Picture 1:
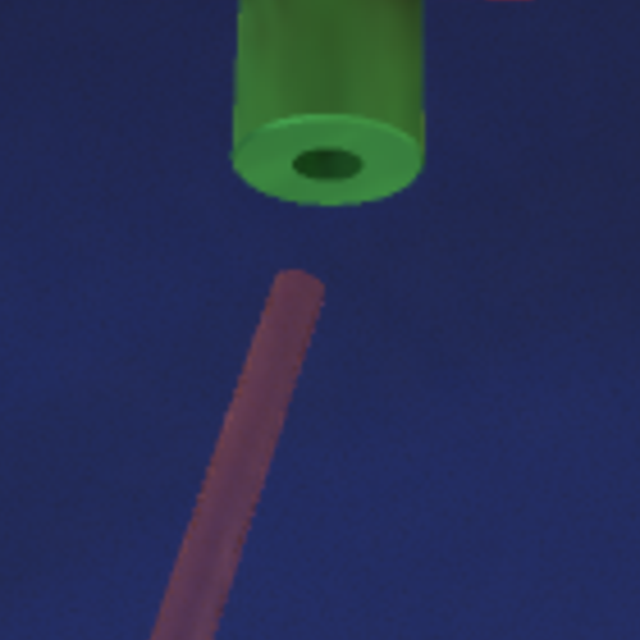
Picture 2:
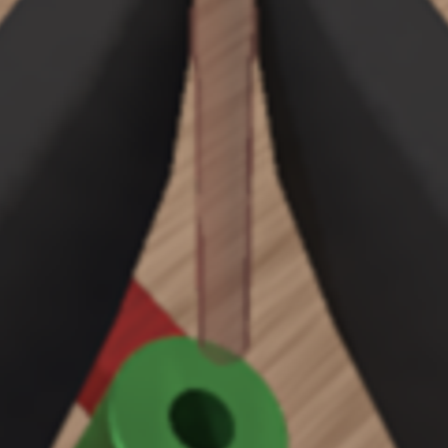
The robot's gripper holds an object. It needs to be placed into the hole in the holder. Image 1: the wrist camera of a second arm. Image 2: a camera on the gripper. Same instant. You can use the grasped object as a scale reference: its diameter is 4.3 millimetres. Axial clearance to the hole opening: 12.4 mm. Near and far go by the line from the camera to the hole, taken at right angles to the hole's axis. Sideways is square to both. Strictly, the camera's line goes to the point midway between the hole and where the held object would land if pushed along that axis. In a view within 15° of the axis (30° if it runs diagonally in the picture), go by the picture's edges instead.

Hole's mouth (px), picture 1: [328, 165]
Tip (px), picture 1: [299, 287]
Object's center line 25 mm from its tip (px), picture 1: [214, 541]
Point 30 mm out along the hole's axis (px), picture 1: [324, 497]
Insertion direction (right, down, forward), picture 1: [-0.02, -0.94, 0.34]
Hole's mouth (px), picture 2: [202, 421]
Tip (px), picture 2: [223, 341]
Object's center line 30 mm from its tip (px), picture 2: [223, 93]
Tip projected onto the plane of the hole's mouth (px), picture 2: [172, 422]
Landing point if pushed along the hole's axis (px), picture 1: [302, 155]

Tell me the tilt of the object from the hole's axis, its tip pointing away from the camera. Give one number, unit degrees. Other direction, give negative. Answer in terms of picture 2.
11

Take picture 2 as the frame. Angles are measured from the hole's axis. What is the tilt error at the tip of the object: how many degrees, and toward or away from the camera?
11° away from the camera

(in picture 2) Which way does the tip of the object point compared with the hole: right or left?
Right

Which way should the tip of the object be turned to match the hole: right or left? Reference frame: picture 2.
Left

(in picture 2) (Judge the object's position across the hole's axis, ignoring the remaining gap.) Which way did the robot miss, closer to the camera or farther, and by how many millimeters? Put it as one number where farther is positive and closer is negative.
-1.9 mm

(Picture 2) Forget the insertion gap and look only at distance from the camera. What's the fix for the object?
Move it away from the camera.

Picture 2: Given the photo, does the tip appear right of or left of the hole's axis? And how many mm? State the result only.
Left, 2.1 mm

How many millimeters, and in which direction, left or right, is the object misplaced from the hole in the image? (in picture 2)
2.1 mm, left
